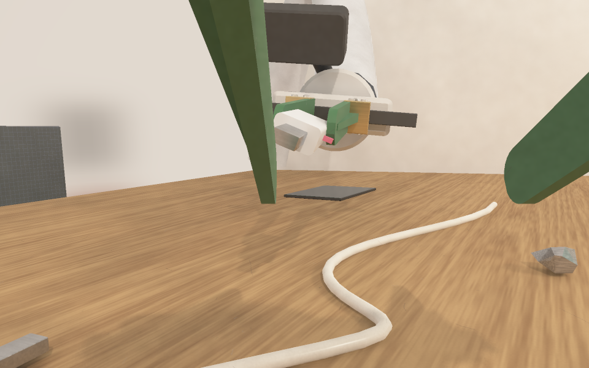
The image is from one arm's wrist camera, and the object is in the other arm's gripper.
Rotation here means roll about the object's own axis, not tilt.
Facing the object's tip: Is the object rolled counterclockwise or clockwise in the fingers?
clockwise
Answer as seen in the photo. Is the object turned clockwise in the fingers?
yes
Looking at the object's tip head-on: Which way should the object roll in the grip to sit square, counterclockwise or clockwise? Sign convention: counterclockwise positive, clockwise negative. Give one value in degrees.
17.8
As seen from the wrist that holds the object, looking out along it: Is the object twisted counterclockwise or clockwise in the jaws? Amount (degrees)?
counterclockwise, 17.8°
